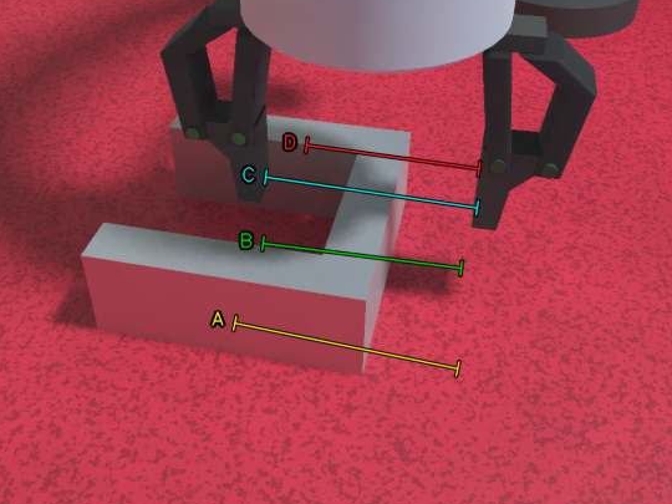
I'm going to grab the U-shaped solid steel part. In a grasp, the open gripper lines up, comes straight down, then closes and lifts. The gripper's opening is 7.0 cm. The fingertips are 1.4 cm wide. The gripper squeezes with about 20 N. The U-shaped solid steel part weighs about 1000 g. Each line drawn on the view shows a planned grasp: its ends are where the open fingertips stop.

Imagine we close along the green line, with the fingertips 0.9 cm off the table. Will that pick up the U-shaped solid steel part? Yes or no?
Yes
